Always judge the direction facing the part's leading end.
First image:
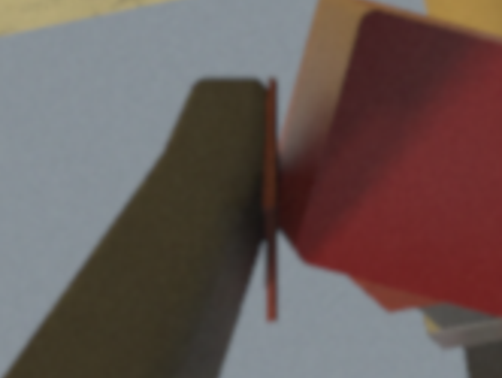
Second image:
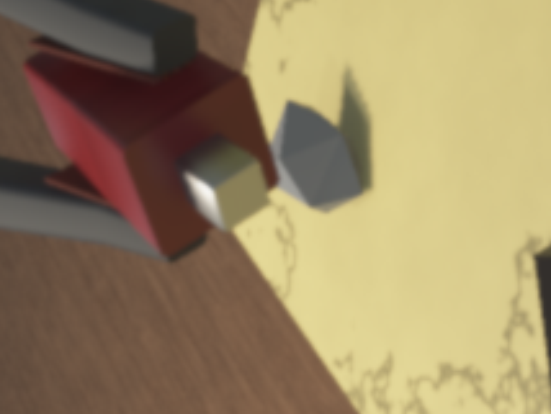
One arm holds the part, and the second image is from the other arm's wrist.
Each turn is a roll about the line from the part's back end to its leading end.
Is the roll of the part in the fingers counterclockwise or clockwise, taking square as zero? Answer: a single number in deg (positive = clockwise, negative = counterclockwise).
-16.4

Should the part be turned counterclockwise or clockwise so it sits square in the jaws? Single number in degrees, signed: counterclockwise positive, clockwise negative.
-16.4
